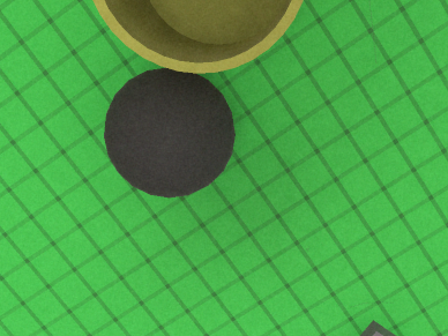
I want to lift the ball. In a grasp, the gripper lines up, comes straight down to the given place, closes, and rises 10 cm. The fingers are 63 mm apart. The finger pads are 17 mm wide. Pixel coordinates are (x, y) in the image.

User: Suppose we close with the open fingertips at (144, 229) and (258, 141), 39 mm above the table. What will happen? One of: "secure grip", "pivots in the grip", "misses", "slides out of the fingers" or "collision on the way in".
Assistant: slides out of the fingers
